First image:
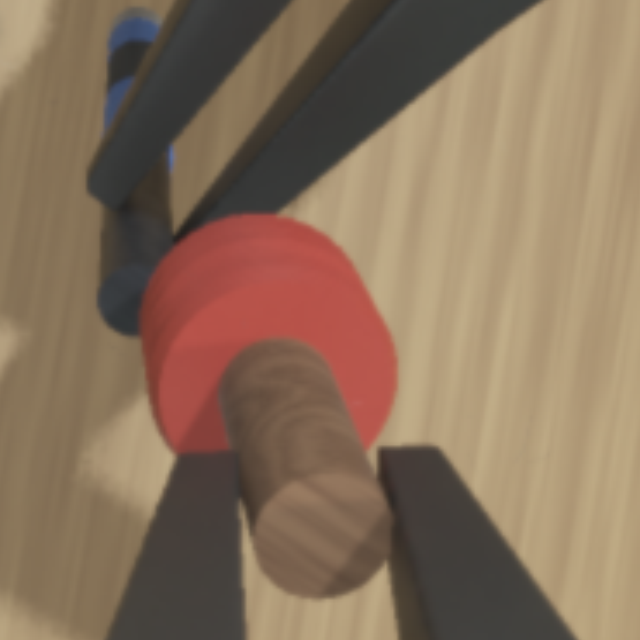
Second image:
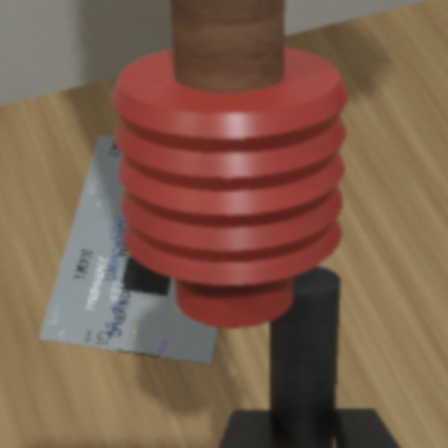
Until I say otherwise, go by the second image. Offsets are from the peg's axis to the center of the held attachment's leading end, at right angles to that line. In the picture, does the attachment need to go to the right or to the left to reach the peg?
It needs to go to the right.
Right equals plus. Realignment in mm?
9.5 mm
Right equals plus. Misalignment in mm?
-9.5 mm
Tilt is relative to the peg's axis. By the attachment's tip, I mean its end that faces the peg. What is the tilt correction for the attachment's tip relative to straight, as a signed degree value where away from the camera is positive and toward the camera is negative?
-5°
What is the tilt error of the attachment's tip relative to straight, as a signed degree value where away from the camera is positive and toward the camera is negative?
+5°
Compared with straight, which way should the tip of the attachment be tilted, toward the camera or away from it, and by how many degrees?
Toward the camera, 5°
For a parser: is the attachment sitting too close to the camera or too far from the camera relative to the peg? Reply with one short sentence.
It is too close to the camera.
